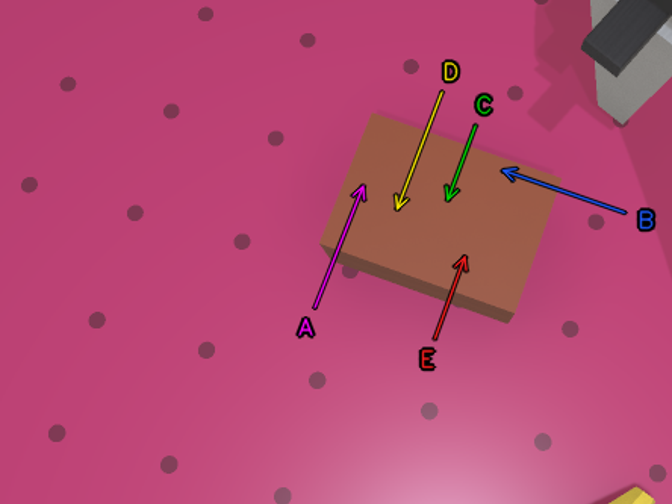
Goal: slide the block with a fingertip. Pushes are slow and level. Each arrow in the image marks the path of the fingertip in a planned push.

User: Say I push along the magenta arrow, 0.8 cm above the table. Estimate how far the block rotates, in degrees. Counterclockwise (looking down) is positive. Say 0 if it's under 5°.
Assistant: -39
